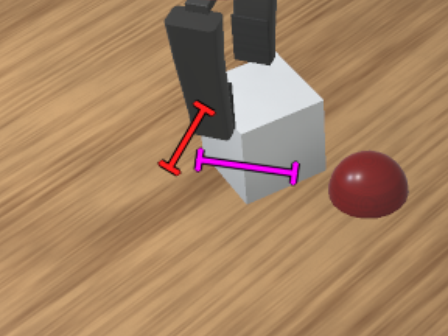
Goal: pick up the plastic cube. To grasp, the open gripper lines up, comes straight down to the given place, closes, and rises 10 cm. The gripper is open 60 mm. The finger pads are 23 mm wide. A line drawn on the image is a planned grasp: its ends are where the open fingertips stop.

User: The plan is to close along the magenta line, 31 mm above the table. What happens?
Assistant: It slips out as the fingers close.
